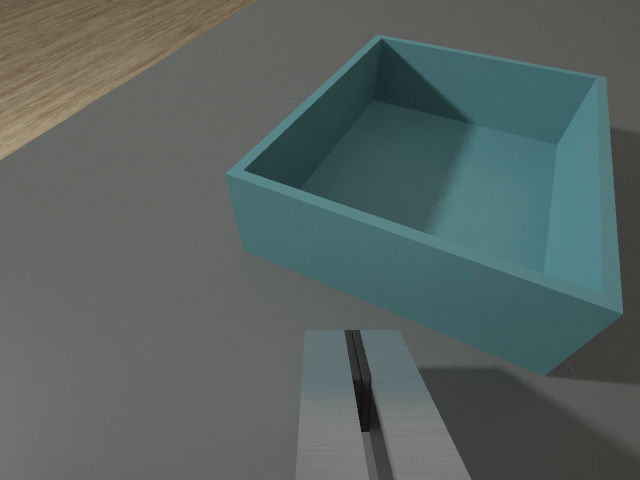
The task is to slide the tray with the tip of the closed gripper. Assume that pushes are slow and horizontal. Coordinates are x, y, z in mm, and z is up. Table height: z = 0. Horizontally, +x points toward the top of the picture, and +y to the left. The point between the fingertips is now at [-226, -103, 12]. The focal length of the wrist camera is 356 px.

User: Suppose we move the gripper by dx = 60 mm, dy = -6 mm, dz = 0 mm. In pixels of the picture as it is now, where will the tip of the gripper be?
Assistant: [357, 206]

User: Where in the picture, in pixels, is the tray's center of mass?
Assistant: [433, 169]

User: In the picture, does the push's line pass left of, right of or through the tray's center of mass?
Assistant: Left of it

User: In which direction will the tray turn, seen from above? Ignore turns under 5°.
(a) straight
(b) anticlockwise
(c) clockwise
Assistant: c

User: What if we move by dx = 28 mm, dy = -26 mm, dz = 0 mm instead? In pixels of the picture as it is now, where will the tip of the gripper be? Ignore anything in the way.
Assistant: [422, 271]

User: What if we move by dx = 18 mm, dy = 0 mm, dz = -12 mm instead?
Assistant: [345, 316]
